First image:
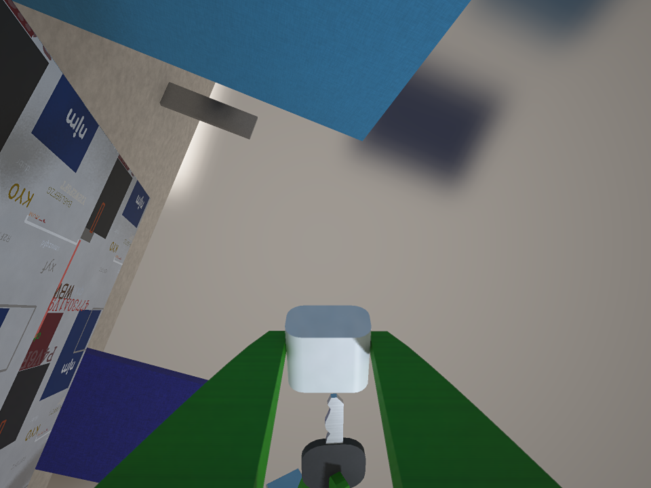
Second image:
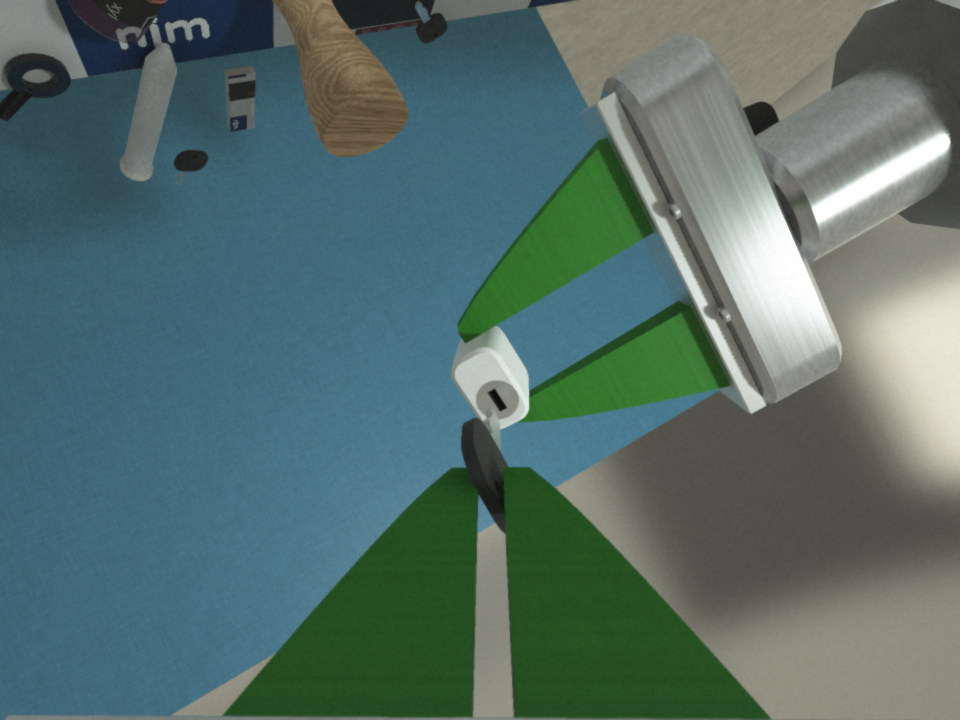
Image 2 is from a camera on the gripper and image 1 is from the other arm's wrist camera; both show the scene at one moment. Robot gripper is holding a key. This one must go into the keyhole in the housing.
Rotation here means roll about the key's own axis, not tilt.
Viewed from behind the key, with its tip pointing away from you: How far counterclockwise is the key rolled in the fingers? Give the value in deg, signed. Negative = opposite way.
+26

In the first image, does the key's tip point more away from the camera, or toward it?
Toward
